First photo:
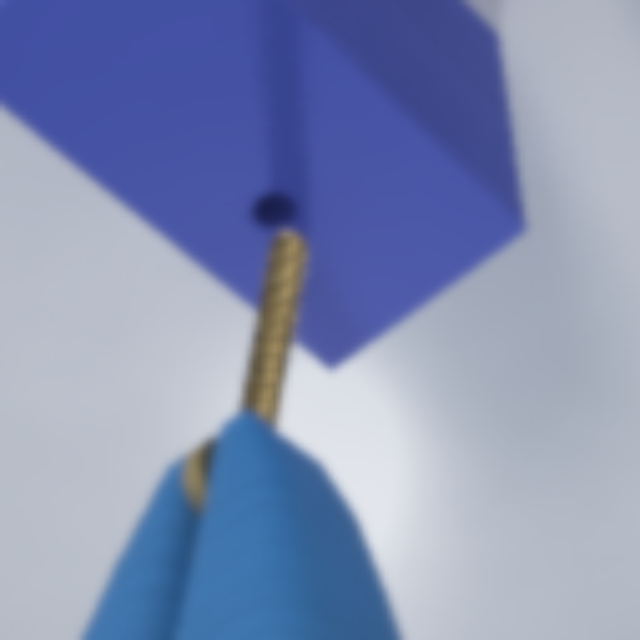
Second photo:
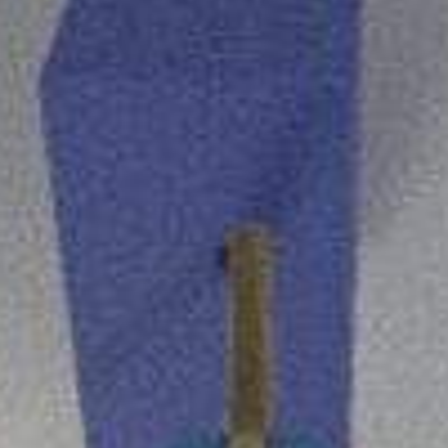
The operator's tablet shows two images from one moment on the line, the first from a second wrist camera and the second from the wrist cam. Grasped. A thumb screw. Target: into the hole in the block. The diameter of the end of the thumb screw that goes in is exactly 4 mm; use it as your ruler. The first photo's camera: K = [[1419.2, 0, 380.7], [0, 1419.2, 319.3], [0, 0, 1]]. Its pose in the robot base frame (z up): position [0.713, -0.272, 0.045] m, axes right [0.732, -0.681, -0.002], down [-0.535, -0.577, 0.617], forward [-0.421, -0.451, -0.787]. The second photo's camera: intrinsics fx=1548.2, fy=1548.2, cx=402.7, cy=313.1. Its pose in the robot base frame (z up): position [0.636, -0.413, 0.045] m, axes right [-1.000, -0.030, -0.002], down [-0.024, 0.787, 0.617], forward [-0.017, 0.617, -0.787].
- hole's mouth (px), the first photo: [275, 214]
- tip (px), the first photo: [289, 245]
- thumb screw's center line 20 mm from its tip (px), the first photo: [265, 377]
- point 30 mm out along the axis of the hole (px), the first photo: [254, 409]
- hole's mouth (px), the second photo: [241, 261]
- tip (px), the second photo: [251, 240]
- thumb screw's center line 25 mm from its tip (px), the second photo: [251, 416]
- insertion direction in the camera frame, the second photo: [0.00, -0.62, 0.79]
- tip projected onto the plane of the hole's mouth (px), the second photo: [252, 233]
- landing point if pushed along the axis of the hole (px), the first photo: [289, 239]
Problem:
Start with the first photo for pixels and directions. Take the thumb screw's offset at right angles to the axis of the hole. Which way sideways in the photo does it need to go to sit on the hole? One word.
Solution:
left
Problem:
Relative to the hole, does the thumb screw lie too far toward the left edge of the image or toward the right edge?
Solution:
It lies too far toward the right edge.
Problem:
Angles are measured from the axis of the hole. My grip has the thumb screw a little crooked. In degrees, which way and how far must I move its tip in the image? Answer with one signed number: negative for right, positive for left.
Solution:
3.1°
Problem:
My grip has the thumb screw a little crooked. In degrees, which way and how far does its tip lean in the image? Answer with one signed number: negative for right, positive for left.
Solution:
-3.1°
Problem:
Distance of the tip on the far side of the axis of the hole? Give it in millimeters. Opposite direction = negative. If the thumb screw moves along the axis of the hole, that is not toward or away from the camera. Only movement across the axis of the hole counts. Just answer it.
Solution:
3
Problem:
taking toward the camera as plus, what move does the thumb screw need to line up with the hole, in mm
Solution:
+3 mm
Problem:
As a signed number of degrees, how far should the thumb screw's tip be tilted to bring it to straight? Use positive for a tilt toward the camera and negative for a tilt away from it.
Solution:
-3.3°
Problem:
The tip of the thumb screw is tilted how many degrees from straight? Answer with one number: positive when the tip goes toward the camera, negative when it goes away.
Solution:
+3.3°
